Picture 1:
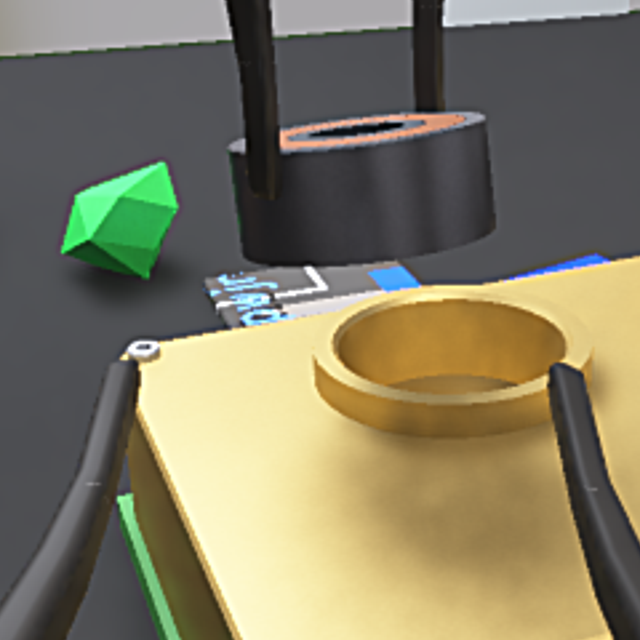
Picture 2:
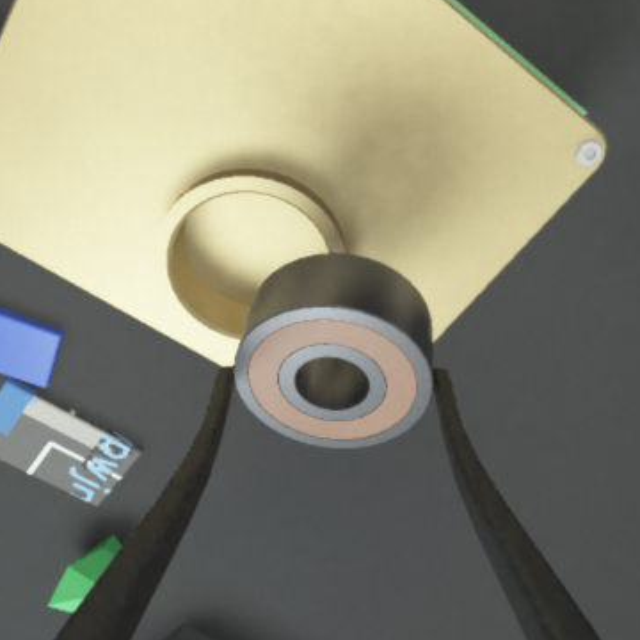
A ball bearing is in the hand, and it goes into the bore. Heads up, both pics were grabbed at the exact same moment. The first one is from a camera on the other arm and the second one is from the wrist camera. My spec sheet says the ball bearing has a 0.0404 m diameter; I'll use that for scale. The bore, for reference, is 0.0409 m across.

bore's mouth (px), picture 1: (451, 338)
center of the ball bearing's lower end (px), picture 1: (369, 238)
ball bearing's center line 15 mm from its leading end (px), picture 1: (358, 144)
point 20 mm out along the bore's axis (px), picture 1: (449, 233)
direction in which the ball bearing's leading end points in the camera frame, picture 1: [0.11, 0.98, 0.19]
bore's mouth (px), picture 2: (250, 270)
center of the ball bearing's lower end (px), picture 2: (340, 328)
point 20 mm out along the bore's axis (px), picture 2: (240, 309)
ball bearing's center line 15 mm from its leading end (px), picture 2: (333, 376)
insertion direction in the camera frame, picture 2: [0.00, -0.50, 0.86]
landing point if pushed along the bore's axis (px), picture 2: (340, 274)
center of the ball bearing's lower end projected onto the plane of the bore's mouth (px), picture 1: (375, 388)
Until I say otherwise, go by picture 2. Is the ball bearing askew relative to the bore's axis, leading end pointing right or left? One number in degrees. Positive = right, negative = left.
4
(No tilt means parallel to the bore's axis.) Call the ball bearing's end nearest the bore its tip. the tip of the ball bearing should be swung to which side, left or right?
left
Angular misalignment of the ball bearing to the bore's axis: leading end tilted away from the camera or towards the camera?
towards
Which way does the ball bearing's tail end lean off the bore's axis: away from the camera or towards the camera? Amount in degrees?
away, 10 deg
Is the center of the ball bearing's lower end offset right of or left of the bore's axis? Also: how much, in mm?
right, 22.9 mm
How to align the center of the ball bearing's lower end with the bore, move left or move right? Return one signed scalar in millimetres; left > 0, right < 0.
22.9
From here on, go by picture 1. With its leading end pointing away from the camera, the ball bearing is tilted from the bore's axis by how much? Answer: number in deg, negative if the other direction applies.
-10
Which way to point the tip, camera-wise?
Away from the camera.
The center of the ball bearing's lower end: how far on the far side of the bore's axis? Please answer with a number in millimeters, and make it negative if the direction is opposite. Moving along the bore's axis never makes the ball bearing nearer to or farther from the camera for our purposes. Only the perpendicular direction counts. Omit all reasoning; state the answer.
-18.7
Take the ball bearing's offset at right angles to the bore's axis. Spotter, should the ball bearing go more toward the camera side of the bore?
No
